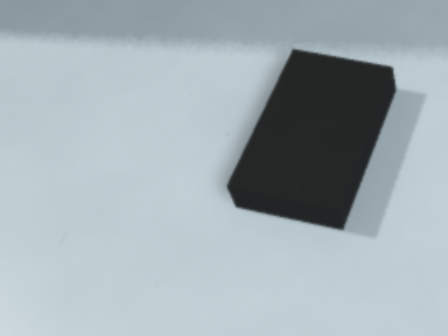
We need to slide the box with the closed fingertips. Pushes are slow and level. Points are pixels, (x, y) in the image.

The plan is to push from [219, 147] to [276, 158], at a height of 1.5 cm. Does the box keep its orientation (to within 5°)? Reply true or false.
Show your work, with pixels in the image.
In the image, it goes mostly right.
The center of mass is at [316, 135]. Projected to the push's height, it's at [315, 131].
The push's line passes below the center of mass.
Pushing right, below the center of mass, turns it counterclockwise.
Answer: false
